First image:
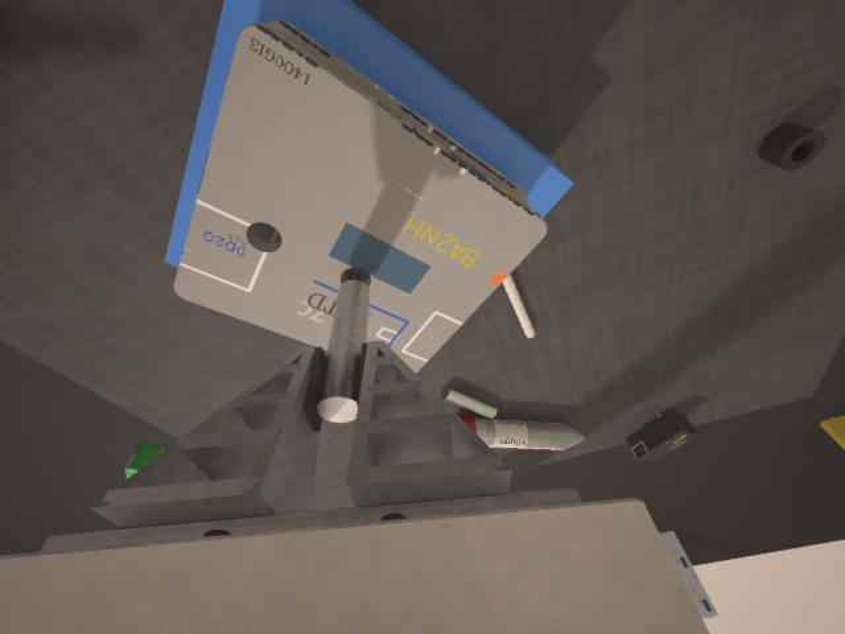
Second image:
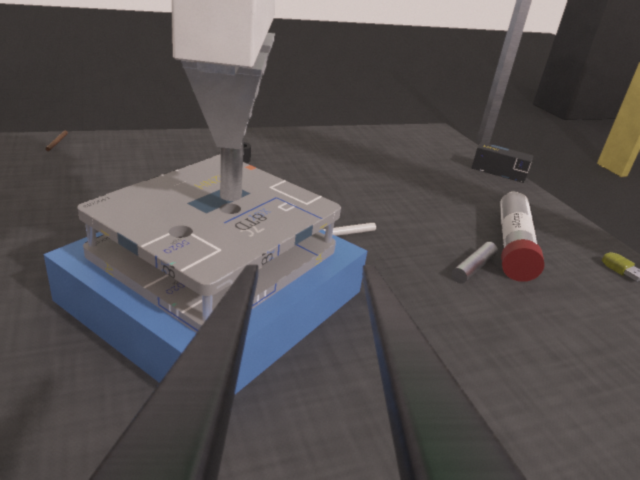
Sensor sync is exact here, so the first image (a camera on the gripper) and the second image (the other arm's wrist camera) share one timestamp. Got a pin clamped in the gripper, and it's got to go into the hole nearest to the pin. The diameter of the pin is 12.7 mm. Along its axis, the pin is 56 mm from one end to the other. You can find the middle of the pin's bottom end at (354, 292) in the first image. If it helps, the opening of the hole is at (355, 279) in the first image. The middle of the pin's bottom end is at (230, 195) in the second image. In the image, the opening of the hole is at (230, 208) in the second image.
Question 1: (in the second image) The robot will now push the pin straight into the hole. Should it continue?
Yes. It's lined up and straight, so push it straight in.
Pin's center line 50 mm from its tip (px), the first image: (341, 392)
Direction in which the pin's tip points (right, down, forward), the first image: [-0.06, -0.66, 0.75]
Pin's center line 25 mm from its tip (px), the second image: (231, 157)
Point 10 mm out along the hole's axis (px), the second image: (230, 193)
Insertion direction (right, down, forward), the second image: [-0.11, 0.84, 0.52]
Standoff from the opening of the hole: 8.7 mm
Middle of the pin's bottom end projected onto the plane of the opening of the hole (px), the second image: (230, 208)
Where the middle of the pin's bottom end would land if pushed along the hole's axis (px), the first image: (356, 280)
